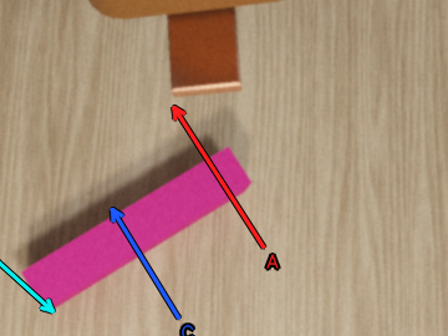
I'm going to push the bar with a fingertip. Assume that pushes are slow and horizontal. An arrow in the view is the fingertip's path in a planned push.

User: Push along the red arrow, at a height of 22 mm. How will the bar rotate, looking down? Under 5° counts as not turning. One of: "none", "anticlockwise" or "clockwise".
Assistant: anticlockwise
